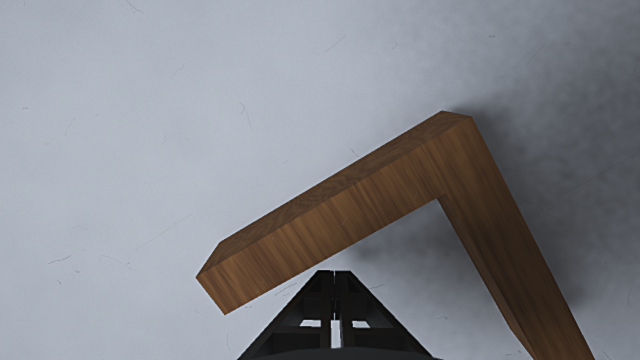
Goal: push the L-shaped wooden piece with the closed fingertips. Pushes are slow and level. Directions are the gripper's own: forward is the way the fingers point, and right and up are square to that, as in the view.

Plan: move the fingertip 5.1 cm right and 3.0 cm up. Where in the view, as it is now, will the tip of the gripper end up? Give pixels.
(495, 199)

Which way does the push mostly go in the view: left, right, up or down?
right

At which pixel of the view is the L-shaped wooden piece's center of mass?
(413, 233)

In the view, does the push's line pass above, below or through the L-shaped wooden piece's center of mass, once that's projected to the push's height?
Through it

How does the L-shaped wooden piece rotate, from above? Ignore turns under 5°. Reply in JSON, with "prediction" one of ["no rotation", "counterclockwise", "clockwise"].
{"prediction": "no rotation"}
